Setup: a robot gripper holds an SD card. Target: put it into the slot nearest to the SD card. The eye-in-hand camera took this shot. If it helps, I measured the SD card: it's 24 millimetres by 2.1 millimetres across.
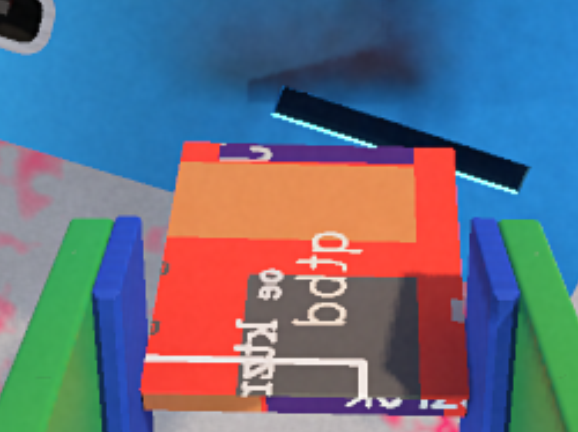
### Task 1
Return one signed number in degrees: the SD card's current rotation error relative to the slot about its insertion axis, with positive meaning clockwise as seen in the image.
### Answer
-19
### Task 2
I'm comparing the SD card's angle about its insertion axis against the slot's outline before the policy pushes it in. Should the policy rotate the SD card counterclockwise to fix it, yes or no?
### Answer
No.
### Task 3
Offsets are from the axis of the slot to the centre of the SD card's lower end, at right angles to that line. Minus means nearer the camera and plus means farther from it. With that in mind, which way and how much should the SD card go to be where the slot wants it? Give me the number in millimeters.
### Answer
+2.6 mm
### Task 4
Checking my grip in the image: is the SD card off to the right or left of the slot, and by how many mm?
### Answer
Left, 7.8 mm
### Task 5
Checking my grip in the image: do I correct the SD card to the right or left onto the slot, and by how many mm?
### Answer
Right, 7.8 mm
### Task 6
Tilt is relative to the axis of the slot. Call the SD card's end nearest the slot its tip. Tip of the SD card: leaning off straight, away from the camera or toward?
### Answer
Toward
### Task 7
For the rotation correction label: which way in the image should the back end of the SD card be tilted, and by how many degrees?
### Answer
Right, 2°
